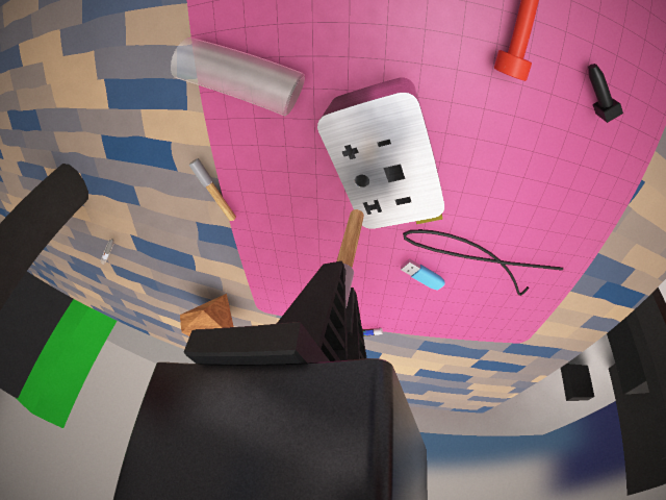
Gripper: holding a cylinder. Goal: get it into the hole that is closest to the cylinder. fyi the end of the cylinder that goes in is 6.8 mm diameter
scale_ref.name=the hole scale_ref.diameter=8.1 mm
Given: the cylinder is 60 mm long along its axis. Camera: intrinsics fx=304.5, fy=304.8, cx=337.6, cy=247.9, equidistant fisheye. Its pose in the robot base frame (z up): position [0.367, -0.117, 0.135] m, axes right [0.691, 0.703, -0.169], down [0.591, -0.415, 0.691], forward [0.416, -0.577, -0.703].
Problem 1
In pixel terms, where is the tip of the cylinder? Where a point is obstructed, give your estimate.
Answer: [357, 214]
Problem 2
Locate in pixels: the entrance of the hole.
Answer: [362, 181]
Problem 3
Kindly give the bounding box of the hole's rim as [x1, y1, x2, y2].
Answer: [354, 174, 369, 187]
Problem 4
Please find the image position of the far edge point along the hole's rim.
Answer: [360, 187]
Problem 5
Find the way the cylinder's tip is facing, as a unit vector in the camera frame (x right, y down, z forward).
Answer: [0.20, -0.67, 0.72]
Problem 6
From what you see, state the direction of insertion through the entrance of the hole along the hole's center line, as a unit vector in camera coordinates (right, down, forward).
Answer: [0.17, -0.69, 0.70]
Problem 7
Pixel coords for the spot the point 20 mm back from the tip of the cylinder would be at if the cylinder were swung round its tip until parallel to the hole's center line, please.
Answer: [351, 241]
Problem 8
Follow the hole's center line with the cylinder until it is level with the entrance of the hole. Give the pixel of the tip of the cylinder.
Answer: [363, 183]
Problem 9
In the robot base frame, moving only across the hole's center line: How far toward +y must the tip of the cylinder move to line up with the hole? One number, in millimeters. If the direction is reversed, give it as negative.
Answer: 0.7
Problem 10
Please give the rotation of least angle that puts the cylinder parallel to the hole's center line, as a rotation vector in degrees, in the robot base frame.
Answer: [0, 2, 0]
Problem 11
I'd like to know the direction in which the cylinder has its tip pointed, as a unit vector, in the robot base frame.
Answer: [0.04, 0.00, -1.00]
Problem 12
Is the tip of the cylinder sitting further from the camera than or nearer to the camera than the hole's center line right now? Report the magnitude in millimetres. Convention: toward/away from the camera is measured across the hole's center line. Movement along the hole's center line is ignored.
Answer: 1.6 mm further
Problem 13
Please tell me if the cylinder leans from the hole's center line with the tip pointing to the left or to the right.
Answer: right
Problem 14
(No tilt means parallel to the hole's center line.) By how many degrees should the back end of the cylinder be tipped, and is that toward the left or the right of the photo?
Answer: 2°, toward the right.
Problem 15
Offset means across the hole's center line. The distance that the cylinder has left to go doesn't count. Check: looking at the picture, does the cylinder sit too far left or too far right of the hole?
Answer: Too far right
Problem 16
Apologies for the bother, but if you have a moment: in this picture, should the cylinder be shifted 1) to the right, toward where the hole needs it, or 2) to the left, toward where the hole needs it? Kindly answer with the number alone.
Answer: 2
